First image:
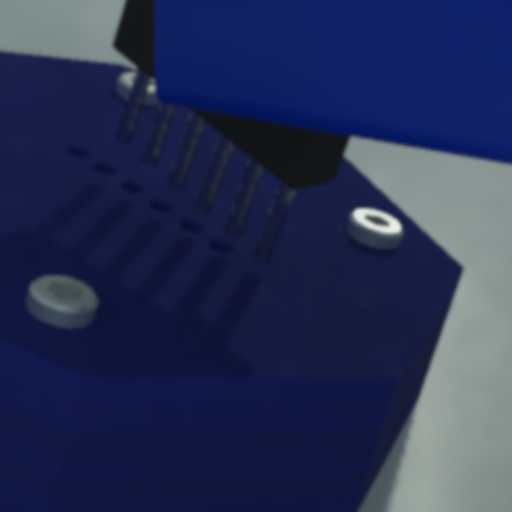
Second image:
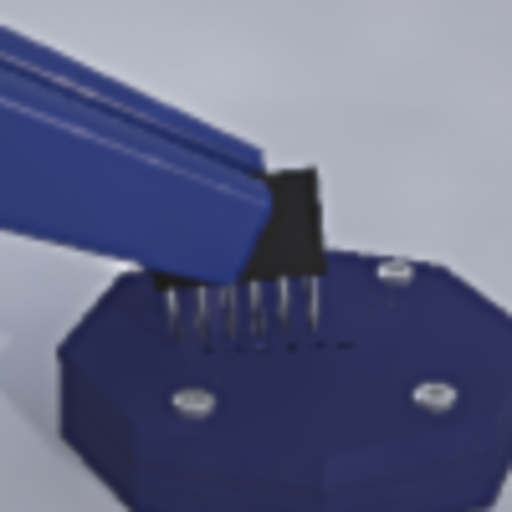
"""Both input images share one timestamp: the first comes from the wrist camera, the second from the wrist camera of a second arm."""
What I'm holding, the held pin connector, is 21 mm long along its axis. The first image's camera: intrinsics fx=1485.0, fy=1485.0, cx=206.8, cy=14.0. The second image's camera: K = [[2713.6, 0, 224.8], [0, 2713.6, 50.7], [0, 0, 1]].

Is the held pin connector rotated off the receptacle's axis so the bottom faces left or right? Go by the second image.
right
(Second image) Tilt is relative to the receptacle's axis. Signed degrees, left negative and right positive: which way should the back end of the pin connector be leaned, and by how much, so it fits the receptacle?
+6°
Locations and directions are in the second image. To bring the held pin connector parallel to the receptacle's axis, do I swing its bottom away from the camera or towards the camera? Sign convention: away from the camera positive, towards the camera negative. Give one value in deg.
3
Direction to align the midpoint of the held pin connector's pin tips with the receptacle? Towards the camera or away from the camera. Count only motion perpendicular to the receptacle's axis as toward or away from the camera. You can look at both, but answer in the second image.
away
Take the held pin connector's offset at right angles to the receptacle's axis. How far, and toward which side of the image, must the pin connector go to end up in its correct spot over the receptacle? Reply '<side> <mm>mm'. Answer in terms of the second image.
right 4mm
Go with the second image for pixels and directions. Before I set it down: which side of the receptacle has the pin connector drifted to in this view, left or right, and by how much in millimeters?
Left, 4 millimeters
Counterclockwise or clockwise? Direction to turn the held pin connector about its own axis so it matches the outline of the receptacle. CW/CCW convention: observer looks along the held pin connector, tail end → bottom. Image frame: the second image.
counterclockwise
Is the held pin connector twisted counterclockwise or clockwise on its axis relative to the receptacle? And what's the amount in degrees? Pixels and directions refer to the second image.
2 deg clockwise
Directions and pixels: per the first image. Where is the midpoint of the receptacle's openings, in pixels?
(146, 196)
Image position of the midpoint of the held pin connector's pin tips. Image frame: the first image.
(189, 196)
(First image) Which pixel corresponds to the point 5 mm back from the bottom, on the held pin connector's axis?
(207, 143)
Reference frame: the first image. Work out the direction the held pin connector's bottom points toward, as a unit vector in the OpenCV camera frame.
[-0.28, 0.88, 0.37]
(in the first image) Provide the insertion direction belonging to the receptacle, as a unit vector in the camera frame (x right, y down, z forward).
[-0.26, 0.93, 0.27]
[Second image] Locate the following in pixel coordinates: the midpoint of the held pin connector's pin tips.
(245, 334)
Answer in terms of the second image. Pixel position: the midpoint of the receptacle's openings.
(277, 346)
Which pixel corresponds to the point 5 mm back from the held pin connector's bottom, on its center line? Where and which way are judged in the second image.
(241, 297)
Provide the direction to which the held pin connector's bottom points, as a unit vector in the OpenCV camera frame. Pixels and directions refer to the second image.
[0.09, 0.95, 0.30]
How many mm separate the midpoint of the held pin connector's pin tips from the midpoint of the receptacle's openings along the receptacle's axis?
2 mm
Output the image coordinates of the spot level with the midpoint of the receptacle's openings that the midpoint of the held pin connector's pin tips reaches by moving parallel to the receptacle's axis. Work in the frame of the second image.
(245, 348)
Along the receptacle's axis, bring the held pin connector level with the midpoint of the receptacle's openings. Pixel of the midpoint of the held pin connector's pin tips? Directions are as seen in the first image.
(183, 218)
